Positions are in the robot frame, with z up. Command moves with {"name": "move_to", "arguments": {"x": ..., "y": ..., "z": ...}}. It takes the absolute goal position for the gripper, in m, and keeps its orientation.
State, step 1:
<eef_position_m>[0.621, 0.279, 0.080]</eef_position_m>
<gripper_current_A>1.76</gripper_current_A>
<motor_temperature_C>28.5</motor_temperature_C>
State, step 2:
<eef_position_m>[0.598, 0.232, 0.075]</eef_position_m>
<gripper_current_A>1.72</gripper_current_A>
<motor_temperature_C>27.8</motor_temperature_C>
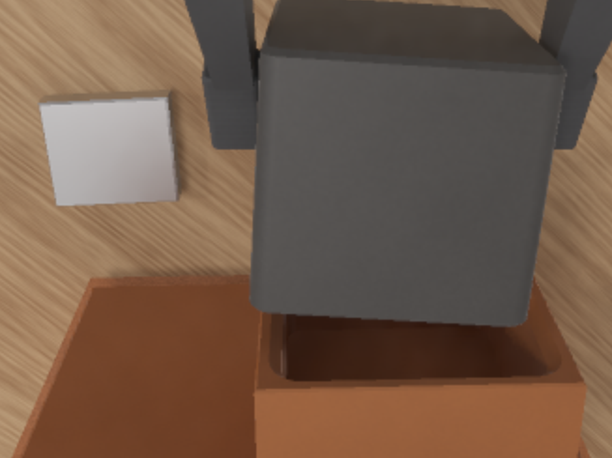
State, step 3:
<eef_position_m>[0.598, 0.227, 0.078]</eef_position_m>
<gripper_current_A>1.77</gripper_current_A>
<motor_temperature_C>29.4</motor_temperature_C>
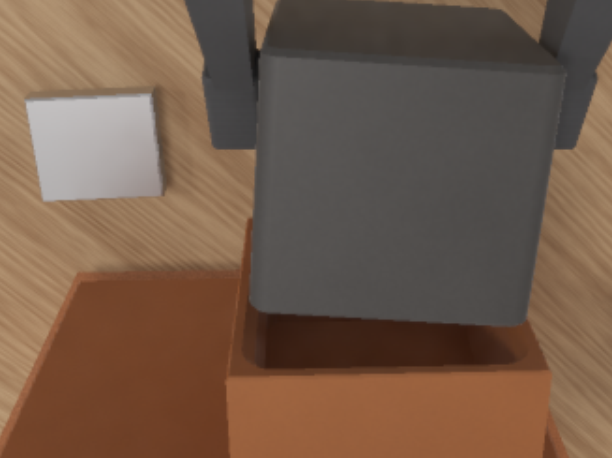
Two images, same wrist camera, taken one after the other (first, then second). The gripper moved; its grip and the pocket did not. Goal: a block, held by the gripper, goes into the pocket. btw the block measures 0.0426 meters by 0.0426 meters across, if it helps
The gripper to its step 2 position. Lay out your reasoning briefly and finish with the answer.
Now at [0.598, 0.227, 0.078]
Move by [0.000, 0.005, -0.003]
x: 0.598 + 0.000 = 0.598
y: 0.227 + 0.005 = 0.232
z: 0.078 - 0.003 = 0.075
Answer: {"name": "move_to", "arguments": {"x": 0.598, "y": 0.232, "z": 0.075}}
